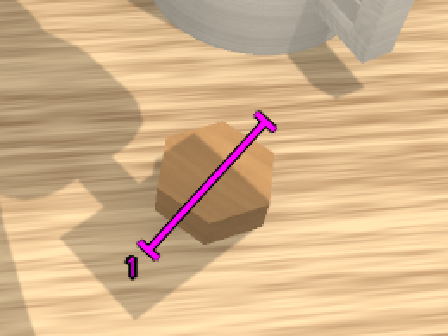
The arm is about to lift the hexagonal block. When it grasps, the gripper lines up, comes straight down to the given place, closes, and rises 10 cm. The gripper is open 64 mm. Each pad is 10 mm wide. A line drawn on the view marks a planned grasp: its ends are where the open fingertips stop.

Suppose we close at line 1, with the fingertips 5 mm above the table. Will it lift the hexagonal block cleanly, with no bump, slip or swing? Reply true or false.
true
